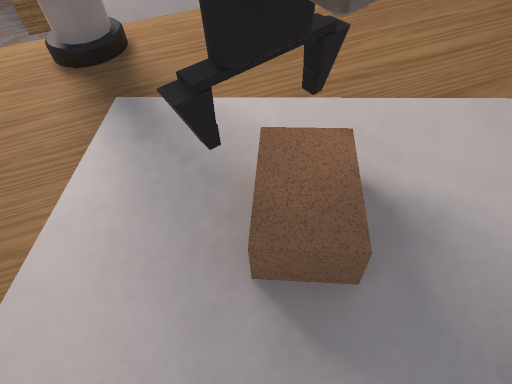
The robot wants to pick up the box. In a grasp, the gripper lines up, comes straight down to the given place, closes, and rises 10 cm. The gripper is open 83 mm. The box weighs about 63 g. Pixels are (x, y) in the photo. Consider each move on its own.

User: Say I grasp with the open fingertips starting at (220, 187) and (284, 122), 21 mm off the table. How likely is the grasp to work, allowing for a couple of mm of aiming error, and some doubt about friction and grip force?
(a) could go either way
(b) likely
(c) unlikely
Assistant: c

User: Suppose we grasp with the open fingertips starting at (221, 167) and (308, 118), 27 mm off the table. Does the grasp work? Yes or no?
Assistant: No

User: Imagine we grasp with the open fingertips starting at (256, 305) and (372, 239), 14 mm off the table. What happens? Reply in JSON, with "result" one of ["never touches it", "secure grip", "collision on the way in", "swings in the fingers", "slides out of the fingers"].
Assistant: {"result": "slides out of the fingers"}

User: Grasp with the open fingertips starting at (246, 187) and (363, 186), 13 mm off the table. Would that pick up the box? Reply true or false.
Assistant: true

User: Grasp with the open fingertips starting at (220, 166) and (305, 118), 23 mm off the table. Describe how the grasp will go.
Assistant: A finger catches its edge, and pushes it aside.

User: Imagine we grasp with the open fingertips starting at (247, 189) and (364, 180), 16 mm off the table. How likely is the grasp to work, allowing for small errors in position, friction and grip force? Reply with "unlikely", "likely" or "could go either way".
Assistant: likely

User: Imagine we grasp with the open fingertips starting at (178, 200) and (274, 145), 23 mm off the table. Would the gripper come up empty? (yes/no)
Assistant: yes

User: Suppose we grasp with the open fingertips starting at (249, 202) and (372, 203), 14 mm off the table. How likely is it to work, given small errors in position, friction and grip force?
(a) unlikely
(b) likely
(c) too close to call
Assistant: b

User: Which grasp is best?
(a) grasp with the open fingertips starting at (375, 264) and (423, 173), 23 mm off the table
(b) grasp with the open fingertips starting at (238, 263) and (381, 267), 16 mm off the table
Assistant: (b)

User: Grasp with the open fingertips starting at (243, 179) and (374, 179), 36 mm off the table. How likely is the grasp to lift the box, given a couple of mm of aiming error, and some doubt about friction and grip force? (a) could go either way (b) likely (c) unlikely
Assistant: a
